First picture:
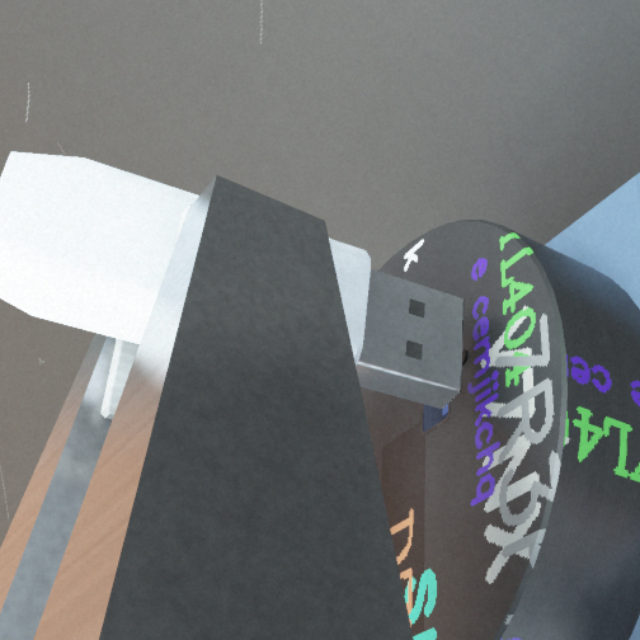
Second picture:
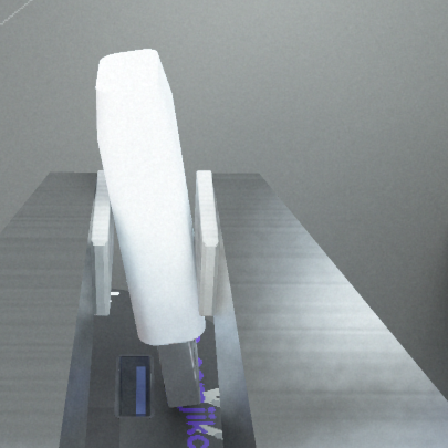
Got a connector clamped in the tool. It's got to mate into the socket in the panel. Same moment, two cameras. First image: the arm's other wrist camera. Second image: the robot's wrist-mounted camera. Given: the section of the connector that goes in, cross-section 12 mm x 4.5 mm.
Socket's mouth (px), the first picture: [435, 377]
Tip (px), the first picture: [454, 353]
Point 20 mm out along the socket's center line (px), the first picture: [280, 322]
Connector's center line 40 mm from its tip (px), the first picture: [74, 240]
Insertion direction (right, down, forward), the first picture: [0.79, 0.33, 0.52]
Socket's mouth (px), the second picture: [134, 385]
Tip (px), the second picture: [183, 378]
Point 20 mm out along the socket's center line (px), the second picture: [134, 274]
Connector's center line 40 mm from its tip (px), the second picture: [138, 126]
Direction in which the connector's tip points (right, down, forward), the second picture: [0.16, 0.86, 0.48]
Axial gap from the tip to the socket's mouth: 3 mm
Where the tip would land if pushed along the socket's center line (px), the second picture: [183, 391]
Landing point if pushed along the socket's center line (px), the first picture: [472, 360]
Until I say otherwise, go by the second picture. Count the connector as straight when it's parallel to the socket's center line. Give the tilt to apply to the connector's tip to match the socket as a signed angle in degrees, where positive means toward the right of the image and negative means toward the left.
-9°
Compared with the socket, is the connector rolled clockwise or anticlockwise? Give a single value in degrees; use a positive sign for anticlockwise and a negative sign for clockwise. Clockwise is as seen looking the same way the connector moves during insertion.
0
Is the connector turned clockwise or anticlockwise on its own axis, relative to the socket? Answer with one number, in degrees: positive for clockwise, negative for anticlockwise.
0
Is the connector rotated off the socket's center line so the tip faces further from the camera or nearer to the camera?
Nearer
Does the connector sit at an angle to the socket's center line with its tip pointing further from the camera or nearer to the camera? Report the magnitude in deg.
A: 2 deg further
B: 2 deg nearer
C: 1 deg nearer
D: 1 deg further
B
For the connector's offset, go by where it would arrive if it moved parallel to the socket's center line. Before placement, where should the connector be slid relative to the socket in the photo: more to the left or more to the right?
It should be slid more to the left.
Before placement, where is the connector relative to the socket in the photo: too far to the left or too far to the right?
It's too far to the right.
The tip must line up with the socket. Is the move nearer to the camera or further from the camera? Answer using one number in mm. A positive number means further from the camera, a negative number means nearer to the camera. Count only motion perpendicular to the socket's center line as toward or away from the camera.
1
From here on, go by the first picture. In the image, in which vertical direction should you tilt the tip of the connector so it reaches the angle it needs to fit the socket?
Down
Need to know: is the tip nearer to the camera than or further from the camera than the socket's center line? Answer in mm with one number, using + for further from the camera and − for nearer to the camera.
-6
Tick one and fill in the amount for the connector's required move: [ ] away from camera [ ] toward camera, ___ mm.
Away from camera, 6 mm
